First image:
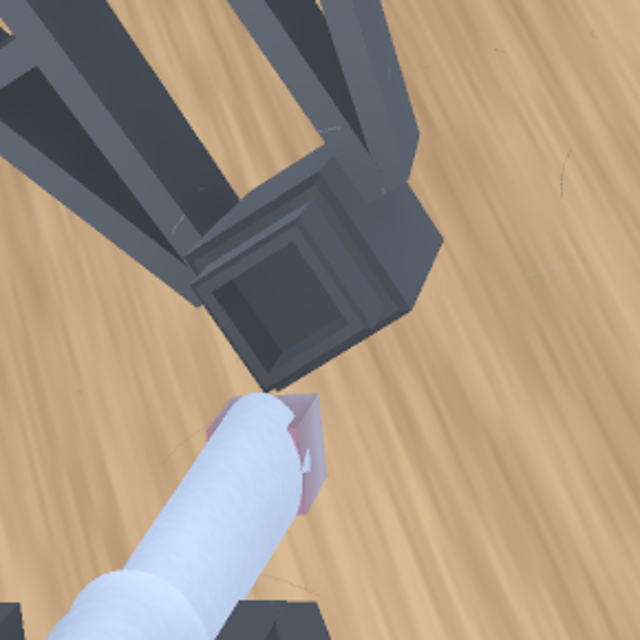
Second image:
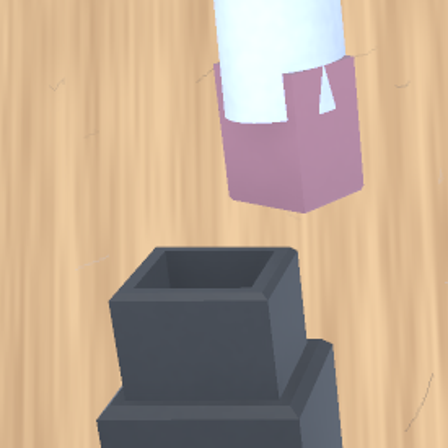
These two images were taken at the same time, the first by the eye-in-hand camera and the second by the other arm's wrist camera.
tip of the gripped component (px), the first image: (281, 435)
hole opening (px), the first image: (280, 308)
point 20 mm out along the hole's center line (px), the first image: (226, 383)
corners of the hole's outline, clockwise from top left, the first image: (211, 292), (292, 241), (349, 324), (268, 374)
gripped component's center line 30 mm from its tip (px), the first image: (187, 580)
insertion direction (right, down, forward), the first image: [0.02, -0.35, 0.94]
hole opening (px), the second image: (206, 268)
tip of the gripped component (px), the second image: (297, 195)
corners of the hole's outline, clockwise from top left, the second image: (165, 251), (274, 250), (251, 287), (133, 288)
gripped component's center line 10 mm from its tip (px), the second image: (283, 47)
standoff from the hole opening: 3 mm
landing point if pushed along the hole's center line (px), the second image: (301, 232)
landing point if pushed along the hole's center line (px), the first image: (287, 424)
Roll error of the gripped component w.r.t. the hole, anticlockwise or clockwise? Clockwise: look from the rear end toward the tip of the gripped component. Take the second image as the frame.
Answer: clockwise
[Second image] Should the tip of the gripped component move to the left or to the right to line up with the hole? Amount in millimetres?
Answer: left, 6 mm
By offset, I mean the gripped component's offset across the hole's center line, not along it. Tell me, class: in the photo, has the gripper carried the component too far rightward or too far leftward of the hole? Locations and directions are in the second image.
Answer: It has carried it too far rightward.
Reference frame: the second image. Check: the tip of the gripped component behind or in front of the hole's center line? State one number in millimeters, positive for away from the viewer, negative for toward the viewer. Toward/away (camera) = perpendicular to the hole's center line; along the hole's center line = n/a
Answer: 6
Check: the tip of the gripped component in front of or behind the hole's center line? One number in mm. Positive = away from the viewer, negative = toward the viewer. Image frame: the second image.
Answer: 6
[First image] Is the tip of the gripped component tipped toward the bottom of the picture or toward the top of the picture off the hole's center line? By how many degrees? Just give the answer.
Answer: down, 0.6 degrees
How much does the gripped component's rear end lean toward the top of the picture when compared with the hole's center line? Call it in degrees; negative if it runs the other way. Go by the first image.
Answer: 0.6
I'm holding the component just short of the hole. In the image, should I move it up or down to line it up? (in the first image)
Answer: up
